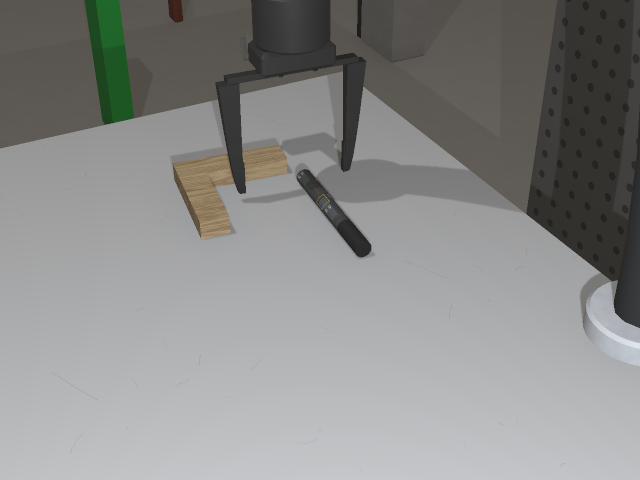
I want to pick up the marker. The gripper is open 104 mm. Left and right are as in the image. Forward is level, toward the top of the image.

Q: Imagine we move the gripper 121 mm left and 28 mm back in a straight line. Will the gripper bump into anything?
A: Yes.
